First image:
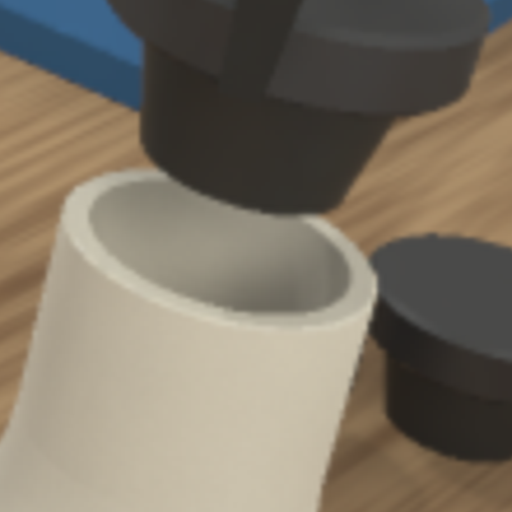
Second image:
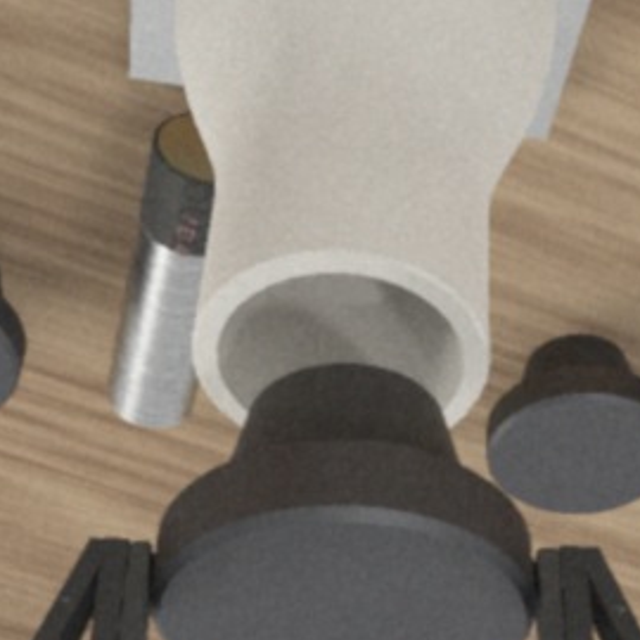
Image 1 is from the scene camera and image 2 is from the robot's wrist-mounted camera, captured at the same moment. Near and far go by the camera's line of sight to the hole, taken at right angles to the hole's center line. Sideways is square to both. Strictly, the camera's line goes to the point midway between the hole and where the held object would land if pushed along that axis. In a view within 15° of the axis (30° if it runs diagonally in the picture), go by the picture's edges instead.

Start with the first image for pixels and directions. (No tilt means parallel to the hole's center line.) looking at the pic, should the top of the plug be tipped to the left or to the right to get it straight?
left

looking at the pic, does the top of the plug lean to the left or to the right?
right

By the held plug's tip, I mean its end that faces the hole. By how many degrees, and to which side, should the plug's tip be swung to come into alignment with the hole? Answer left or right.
2 degrees, right

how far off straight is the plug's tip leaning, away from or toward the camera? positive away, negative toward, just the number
-2°

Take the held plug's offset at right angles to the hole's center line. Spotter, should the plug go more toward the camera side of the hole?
Yes

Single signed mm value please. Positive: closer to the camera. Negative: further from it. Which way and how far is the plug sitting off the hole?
-1

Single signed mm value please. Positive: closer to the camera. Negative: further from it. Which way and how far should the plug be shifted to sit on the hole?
1
